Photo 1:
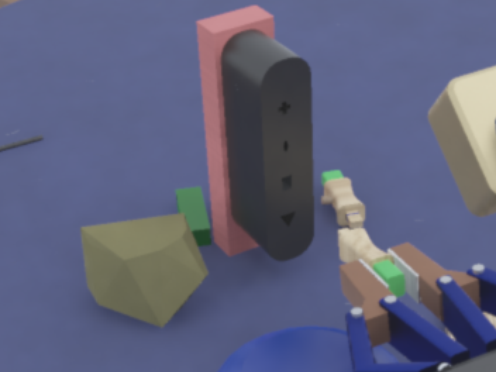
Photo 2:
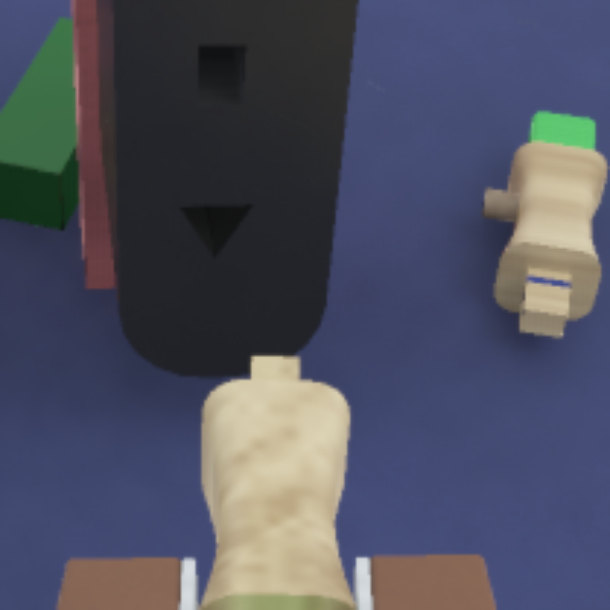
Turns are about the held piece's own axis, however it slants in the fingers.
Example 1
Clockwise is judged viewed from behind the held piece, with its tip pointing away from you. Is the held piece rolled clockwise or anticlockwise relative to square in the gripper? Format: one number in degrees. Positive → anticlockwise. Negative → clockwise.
-3
